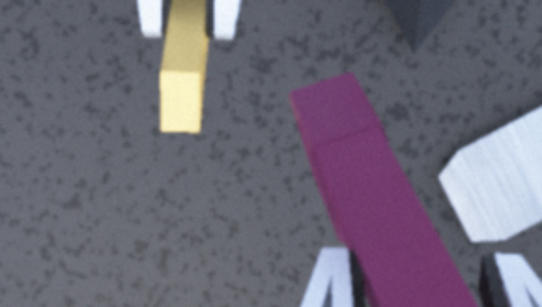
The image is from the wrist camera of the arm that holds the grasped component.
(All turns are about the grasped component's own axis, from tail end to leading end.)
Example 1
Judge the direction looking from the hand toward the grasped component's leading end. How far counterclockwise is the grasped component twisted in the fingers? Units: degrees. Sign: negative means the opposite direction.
+19
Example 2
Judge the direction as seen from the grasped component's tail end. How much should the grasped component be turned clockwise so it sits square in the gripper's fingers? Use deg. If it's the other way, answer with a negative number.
+19
